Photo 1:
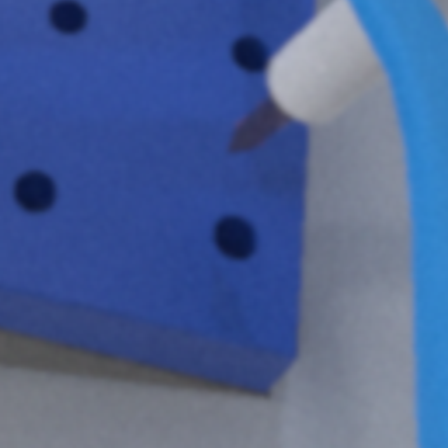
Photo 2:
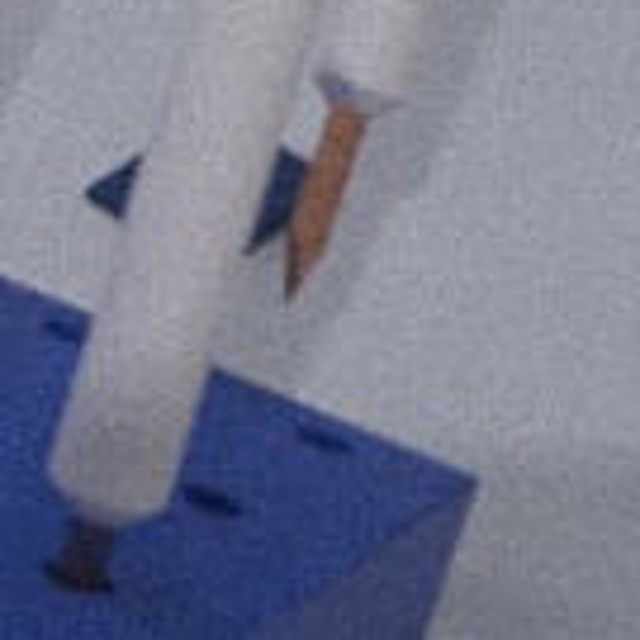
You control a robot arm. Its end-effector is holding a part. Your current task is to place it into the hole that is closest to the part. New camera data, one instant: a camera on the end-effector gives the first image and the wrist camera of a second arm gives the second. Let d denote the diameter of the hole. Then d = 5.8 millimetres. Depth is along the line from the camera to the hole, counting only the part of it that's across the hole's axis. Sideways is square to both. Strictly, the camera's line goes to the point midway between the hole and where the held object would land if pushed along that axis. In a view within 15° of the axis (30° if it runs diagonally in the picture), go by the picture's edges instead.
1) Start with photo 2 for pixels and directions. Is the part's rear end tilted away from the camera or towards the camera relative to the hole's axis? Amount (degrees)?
14.3° away
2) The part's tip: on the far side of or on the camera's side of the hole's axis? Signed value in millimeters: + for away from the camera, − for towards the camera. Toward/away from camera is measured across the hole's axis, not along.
-1.7
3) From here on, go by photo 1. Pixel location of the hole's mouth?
x=235, y=237
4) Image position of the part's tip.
x=228, y=151
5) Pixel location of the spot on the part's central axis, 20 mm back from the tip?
x=306, y=84
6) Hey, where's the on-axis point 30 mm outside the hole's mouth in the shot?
x=289, y=147
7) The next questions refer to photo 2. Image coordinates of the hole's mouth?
x=322, y=440
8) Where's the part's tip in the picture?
x=286, y=302
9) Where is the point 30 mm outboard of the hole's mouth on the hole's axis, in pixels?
x=428, y=122
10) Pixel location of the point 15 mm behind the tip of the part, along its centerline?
x=340, y=138
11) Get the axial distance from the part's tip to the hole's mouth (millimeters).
11.4
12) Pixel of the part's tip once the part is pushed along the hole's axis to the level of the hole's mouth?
x=247, y=421
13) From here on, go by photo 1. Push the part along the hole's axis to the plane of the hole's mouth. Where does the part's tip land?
x=212, y=184
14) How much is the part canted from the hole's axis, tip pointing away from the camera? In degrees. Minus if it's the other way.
-8.5
